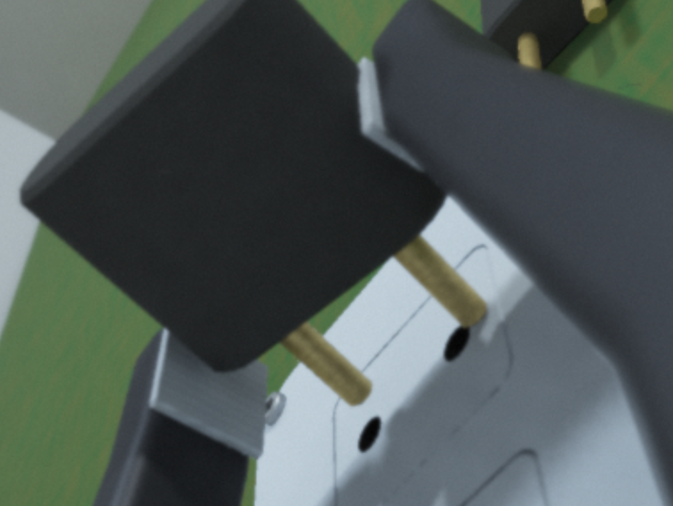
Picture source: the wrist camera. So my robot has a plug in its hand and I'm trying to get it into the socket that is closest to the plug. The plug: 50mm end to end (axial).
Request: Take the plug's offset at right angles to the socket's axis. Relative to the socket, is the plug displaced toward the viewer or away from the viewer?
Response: Toward the viewer
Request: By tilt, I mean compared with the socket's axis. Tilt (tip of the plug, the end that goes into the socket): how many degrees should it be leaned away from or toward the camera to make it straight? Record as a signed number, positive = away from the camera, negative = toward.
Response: -3°
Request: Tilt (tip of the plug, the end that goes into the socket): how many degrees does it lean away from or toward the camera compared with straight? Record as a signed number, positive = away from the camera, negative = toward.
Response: 3°
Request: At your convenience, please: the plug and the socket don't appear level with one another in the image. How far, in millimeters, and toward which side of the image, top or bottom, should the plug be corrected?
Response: Toward the bottom, 4.1 mm
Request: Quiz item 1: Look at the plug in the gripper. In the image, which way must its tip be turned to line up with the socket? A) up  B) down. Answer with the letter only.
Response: A
